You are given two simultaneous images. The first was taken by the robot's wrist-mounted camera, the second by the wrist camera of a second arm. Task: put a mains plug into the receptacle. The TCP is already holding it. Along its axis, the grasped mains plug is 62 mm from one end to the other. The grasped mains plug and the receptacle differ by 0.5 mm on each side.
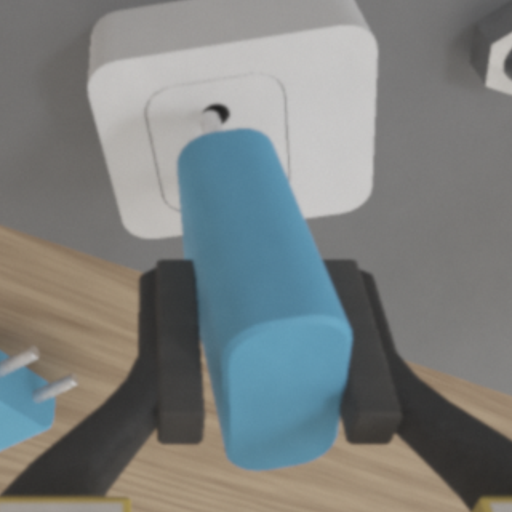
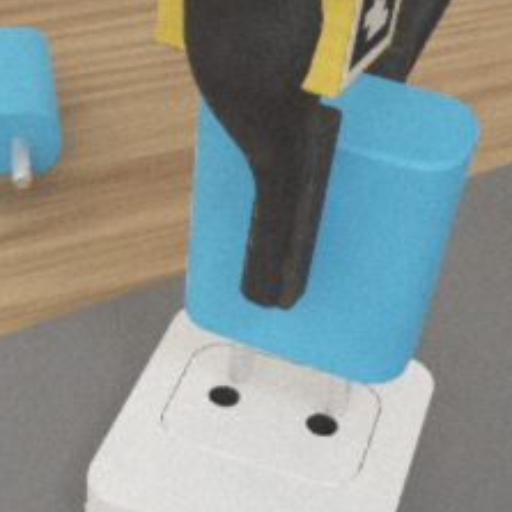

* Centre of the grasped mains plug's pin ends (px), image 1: (210, 152)
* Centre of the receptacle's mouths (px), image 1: (220, 148)
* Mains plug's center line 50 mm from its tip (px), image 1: (266, 340)
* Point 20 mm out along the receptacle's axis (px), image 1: (230, 210)
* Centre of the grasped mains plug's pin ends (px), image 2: (286, 393)
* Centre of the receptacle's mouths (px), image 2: (272, 410)
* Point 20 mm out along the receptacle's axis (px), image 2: (289, 326)
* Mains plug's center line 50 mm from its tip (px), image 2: (326, 170)
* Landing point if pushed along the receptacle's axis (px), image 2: (284, 404)
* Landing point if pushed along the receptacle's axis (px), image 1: (209, 144)

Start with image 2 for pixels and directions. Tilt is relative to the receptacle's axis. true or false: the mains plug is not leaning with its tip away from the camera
false

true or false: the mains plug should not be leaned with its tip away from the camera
true

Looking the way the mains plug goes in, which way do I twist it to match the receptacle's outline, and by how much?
Counterclockwise, 4°

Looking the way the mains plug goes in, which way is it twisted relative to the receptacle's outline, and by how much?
Clockwise, 4°

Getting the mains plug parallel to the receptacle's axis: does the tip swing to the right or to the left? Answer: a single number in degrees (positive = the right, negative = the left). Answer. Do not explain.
-1

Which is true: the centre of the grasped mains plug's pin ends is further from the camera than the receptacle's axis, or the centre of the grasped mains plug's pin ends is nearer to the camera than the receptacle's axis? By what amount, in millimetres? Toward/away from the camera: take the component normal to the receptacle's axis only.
Further, 2.2 mm

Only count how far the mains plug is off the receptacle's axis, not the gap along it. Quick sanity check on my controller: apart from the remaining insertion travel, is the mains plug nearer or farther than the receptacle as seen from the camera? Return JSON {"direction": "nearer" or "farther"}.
{"direction": "farther"}

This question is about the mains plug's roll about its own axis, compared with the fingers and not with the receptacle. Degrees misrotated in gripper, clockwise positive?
-5°
